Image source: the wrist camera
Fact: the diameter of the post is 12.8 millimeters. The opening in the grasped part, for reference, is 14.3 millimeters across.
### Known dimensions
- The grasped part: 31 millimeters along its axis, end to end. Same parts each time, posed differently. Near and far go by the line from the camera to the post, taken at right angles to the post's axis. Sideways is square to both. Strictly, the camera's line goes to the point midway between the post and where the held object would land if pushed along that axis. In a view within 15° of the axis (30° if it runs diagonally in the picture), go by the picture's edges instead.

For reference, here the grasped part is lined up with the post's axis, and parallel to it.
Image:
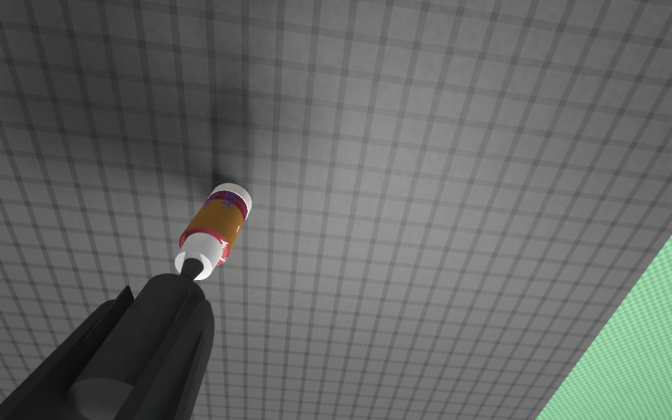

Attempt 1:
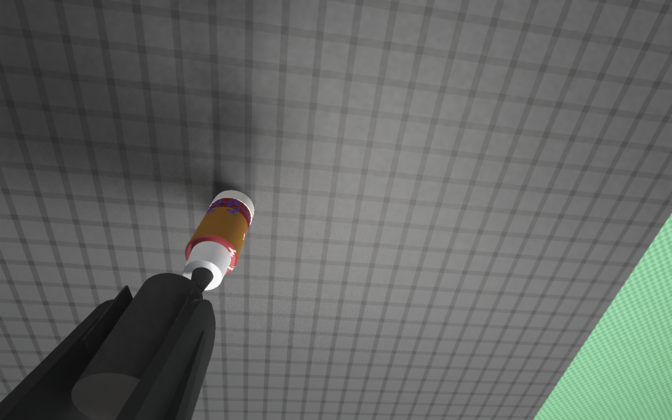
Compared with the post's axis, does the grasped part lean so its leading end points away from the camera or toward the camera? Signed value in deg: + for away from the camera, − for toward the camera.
1
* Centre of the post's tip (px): (196, 289)

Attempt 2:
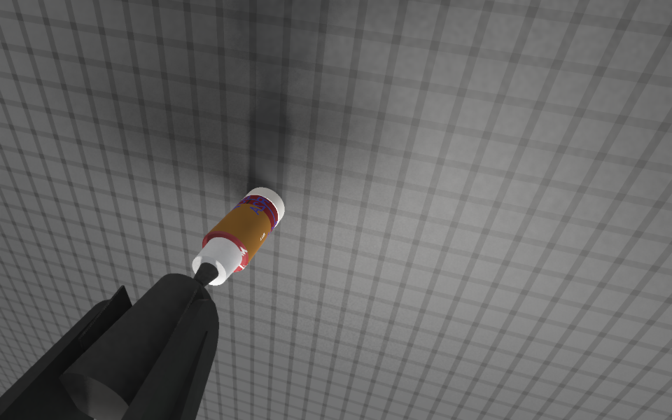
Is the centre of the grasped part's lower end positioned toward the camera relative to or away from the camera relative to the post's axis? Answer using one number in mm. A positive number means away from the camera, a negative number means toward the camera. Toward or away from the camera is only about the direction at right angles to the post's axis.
-0.3
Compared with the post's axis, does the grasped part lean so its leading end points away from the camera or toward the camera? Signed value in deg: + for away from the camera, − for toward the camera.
0
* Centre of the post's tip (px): (197, 284)

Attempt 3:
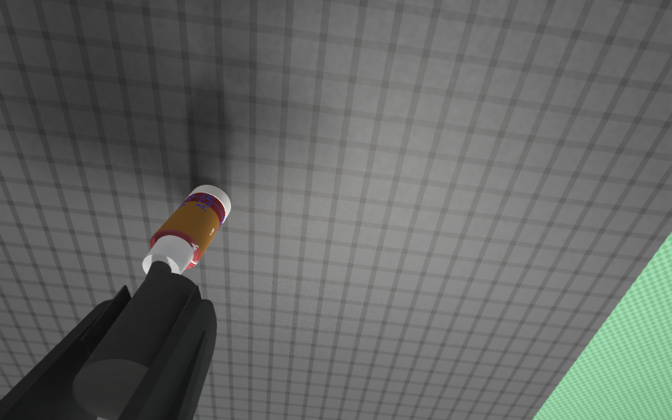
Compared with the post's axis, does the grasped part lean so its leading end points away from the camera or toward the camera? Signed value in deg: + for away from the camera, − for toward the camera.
11
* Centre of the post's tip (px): (151, 282)

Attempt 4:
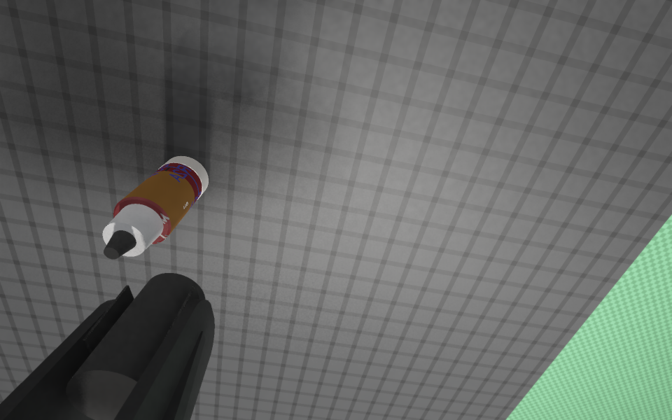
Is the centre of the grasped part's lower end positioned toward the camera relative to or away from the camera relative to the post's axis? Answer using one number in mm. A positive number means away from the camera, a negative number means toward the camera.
1.8
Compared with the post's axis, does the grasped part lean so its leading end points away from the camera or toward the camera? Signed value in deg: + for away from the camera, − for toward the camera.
3
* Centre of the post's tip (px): (111, 253)

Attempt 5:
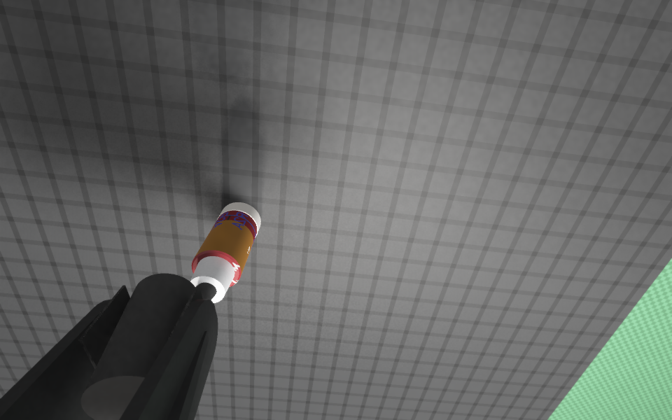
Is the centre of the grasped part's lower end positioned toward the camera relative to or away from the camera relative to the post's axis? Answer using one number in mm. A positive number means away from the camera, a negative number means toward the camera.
-3.3
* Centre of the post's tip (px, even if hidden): (199, 304)
